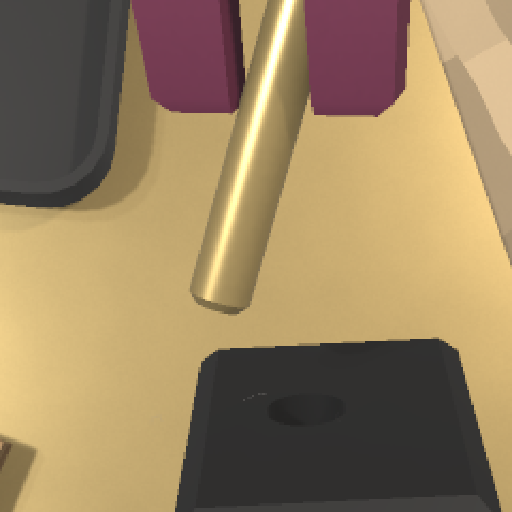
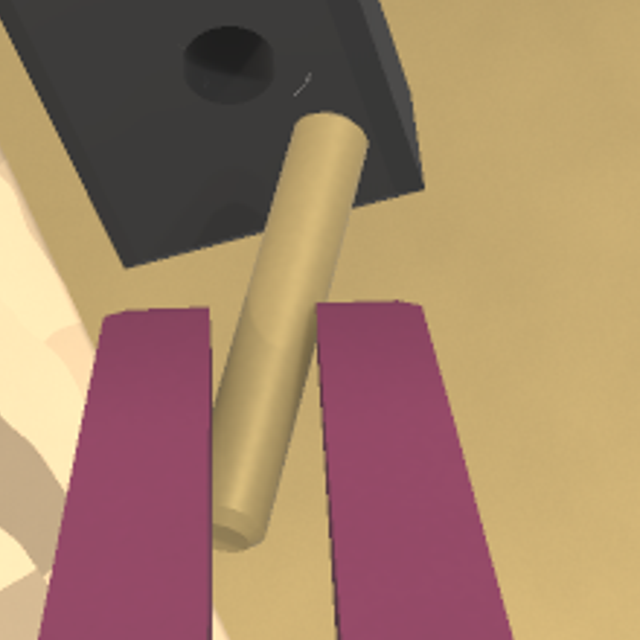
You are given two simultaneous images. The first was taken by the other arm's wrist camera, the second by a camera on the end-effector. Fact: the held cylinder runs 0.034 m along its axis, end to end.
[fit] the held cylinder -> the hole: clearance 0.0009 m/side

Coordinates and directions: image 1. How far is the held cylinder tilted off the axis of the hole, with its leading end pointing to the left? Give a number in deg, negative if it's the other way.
+20
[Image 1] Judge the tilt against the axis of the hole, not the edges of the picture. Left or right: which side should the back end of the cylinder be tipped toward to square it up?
Left
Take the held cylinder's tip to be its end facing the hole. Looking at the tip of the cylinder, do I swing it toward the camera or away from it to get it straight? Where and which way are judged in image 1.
Away
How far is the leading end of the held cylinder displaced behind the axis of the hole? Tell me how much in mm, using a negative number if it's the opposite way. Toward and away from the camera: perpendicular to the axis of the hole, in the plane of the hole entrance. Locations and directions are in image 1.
+1.6
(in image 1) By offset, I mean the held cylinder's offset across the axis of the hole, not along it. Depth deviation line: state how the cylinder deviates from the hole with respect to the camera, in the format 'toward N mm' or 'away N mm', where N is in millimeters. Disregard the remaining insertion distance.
away 1.6 mm
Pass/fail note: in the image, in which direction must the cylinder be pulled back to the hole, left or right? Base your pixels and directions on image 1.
Right
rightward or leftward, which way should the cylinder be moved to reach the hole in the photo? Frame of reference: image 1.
rightward
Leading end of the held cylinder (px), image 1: (216, 307)
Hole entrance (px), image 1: (306, 409)
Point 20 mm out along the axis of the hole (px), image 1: (294, 195)
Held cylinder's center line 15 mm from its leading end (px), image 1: (261, 144)
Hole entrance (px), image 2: (229, 65)
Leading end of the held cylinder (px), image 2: (333, 128)
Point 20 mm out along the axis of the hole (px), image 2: (233, 231)
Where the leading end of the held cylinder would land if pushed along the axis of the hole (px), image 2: (326, 52)
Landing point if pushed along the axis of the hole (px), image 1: (224, 407)
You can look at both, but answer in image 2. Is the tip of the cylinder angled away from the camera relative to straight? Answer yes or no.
no
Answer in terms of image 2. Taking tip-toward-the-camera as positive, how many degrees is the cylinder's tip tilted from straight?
15 degrees
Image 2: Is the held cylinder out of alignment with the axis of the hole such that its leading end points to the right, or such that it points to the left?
Right
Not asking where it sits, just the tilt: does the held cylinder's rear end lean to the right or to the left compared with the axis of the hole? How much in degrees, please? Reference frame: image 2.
16° left
